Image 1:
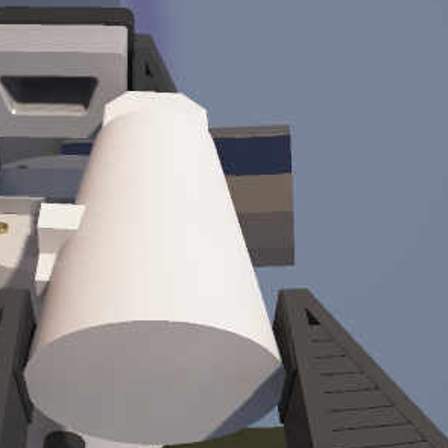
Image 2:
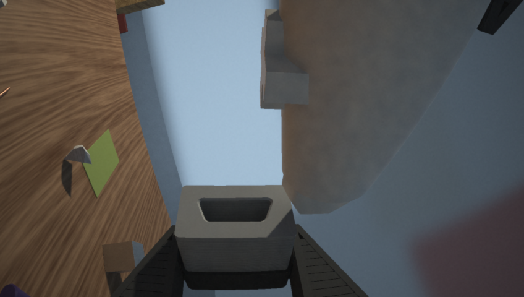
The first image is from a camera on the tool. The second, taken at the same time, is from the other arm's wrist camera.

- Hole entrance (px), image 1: x=47, y=95
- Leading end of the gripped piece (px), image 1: x=154, y=100
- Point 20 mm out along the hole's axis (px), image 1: x=36, y=128
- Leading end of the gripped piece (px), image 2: x=313, y=207
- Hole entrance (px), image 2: x=235, y=209
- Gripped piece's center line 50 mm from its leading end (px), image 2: x=355, y=91
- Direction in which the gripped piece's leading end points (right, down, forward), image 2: [-0.06, 0.69, 0.72]
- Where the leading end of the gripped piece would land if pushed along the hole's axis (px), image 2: x=313, y=209
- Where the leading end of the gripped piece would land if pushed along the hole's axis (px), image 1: x=154, y=99

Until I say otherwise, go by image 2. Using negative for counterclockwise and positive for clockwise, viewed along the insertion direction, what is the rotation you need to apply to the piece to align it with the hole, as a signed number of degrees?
-2°

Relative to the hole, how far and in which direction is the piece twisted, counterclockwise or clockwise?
It's twisted 2° clockwise.

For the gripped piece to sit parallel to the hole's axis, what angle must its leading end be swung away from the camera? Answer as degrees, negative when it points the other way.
-10

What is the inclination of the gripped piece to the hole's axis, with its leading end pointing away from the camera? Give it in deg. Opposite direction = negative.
10

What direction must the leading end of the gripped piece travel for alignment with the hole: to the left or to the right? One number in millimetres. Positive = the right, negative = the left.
-27.4

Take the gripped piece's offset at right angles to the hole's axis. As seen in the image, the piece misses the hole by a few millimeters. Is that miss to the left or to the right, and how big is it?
To the right, 27.4 mm

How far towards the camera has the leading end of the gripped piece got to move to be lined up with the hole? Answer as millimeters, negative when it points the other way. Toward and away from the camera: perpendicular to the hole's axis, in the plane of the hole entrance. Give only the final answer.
5.1

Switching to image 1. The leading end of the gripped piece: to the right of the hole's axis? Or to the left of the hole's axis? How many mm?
Right, 27.6 mm

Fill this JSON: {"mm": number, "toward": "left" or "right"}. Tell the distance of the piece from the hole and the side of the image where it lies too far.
{"mm": 27.6, "toward": "right"}
